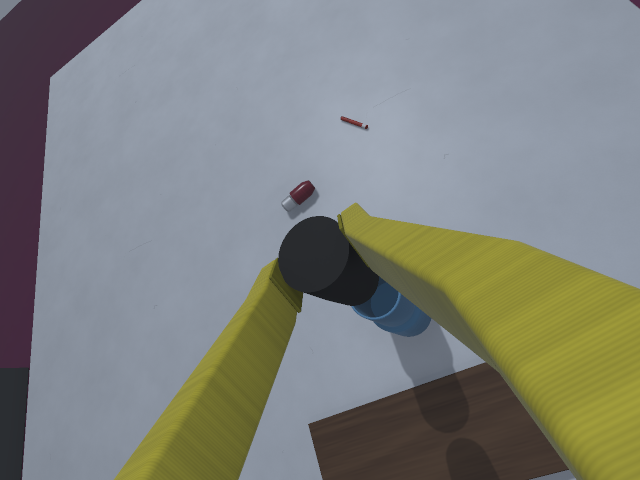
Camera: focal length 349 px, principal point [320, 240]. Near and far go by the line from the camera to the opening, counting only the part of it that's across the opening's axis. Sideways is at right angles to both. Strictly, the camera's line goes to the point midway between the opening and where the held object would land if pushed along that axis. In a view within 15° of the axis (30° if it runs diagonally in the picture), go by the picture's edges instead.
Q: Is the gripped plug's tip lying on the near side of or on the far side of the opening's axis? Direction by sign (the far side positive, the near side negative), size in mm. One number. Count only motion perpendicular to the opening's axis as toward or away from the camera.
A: -1.6

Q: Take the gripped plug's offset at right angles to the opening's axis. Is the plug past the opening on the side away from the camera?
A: No

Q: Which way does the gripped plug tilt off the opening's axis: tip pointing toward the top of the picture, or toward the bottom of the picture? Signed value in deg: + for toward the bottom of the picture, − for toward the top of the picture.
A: 1

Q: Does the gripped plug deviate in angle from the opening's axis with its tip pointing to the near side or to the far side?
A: Near side

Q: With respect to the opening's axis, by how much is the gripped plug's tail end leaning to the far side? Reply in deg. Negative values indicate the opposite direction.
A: 3
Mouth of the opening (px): [373, 291]
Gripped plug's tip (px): [353, 279]
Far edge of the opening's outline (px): [353, 279]
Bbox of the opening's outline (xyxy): [349, 267, 398, 317]
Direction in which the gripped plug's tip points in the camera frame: [0.44, 0.33, 0.83]
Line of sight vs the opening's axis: 19 deg
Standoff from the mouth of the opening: 37.9 mm
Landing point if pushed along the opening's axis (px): [375, 293]
